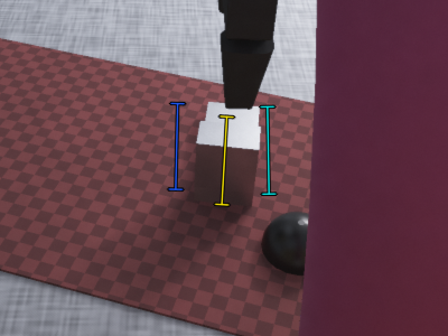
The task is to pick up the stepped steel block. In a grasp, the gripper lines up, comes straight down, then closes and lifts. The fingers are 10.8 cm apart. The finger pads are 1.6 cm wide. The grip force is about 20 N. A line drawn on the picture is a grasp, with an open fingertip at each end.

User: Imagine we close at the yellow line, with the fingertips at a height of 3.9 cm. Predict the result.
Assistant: It's held firmly, and lifts cleanly.
